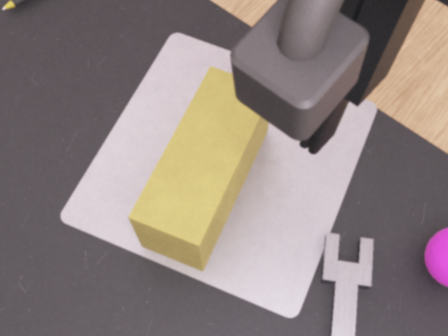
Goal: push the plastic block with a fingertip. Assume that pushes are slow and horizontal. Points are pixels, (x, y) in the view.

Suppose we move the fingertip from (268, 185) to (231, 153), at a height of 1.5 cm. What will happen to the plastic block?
It slides, and turns counterclockwise by about 25° (seen from above).
